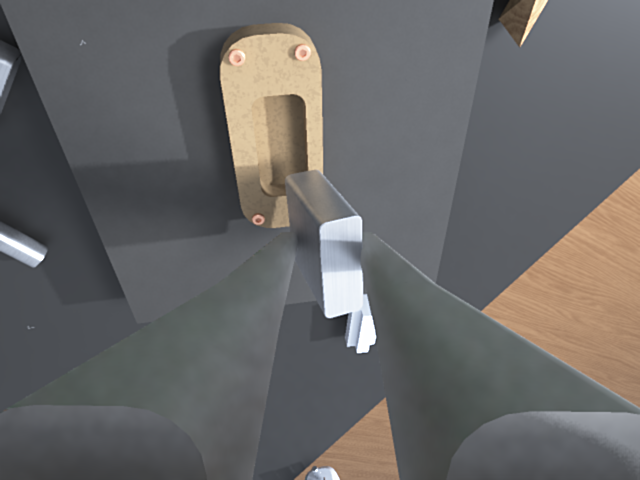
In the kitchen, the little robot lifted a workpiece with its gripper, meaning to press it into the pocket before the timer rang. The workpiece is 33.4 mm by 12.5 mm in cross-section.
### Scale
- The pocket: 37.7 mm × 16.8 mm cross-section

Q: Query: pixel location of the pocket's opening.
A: [282, 149]

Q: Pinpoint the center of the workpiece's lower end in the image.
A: [306, 216]

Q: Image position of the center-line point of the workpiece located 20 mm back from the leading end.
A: [326, 245]

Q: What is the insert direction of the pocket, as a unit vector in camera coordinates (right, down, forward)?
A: [-0.15, -0.65, 0.74]

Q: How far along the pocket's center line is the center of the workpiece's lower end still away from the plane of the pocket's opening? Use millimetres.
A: 10 mm

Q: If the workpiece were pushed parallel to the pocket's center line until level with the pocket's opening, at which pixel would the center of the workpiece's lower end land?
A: [302, 198]

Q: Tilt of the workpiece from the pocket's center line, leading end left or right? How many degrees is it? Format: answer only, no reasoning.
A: 12° left

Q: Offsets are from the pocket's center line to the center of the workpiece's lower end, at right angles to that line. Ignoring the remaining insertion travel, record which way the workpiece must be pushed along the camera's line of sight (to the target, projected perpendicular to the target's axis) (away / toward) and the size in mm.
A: Toward, 21 mm

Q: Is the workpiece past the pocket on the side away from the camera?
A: Yes

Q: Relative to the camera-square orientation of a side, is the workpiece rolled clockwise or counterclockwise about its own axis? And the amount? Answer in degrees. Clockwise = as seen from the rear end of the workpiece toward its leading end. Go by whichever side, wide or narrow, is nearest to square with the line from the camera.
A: 25° clockwise

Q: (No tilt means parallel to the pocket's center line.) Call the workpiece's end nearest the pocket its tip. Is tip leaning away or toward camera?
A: away

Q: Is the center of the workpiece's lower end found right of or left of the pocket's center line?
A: Right
